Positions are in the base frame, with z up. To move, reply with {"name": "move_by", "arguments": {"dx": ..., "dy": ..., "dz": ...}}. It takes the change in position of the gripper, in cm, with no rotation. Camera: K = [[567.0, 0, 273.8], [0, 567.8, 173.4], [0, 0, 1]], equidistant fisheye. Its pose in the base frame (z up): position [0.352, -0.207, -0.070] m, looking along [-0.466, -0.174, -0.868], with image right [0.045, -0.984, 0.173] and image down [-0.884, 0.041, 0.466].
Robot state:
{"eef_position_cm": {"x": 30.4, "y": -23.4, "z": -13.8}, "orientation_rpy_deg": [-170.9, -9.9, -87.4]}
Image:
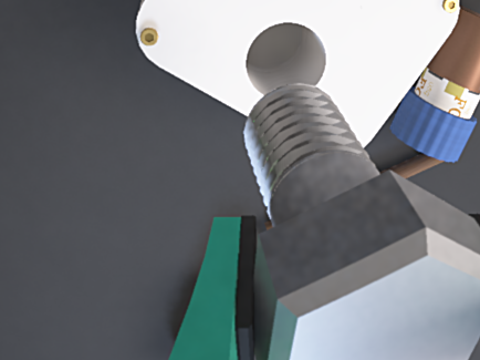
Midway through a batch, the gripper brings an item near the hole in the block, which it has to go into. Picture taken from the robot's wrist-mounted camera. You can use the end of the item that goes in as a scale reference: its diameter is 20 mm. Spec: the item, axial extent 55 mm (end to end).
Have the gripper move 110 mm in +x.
{"name": "move_by", "arguments": {"dx": 11.0, "dy": 0.0, "dz": 0.0}}
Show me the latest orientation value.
[-170.9, -9.9, -87.4]
